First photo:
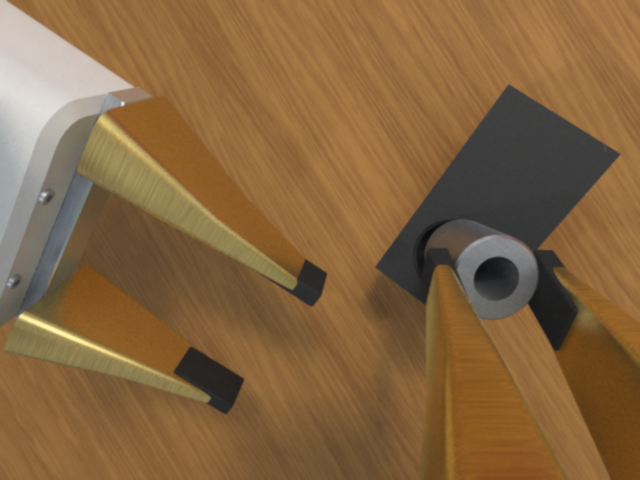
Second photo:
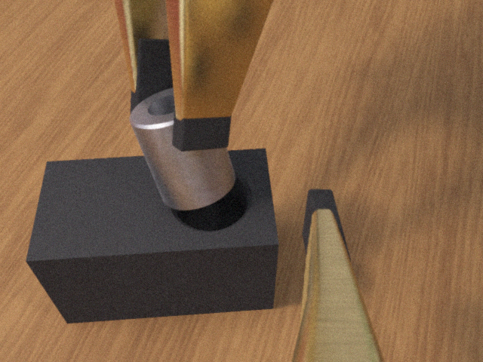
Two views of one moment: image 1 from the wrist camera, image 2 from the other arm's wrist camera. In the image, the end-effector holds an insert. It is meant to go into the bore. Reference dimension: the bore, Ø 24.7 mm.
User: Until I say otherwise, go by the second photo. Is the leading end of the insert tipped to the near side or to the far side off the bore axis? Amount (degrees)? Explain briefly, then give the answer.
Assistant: Leading end at [198, 185]
20 mm back along its center line: [179, 132]
If it were straight, that would be at [193, 143]
The difference has a component of 15.4 px to the far side
At about 2.47 px/mm, that's 15.4 / 2.47 = 6.2 mm
Its tail end leans asin(6.2 / 20) = 18° that way, so its leading end points to the near side
=> near side, 18°
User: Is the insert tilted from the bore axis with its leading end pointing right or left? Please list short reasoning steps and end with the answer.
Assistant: Leading end at [198, 185]
20 mm back along its center line: [179, 132]
If it were straight, that would be at [193, 143]
The difference has a component of 13.6 px left
At about 3.42 px/mm, that's 13.6 / 3.42 = 4.0 mm
Its tail end leans asin(4.0 / 20) = 12° that way, so its leading end points right
=> right
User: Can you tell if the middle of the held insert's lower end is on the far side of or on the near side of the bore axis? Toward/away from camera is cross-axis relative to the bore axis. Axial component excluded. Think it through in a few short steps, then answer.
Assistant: The second photo: leading end at [198, 185], bore at [210, 197]
The first photo: leading end at [460, 254], bore at [451, 257]
Let g be the gap along the axis, d the offset away from the second photo's camera, and s the offset to the right in the second photo
s ≈ -3.5 mm
In the second photo it looks 4.0 mm out along the axis: 0.6 g + 0.8 d + 0.01 s = 4.0
In the first photo it looks 2.5 mm across the axis (right is positive): 0.96 d - 0.3 s = 2.5
Solving: g = 4.7 mm, d = 1.5 mm
=> far side
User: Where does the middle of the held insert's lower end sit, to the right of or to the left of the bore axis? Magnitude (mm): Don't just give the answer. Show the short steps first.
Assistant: Leading end at [198, 185], bore at [210, 197]
Gap along the axis ≈ 4.6 mm
Pushed straight in, it lands at [199, 194]
Its miss has a component of 10.7 px left
Scale that way ≈ 3.08 px/mm
Offset = 10.7 / 3.08 = 3.5 mm
=> left, 3.5 mm
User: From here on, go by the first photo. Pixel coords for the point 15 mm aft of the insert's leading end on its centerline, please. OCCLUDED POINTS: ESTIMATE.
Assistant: [476, 265]
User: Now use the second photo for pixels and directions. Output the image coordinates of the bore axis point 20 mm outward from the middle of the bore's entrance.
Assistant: [206, 156]
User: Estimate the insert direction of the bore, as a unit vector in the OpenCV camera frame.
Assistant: [0.01, 0.62, 0.78]
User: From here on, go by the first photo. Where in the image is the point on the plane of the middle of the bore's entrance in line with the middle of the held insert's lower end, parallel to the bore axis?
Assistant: [460, 251]
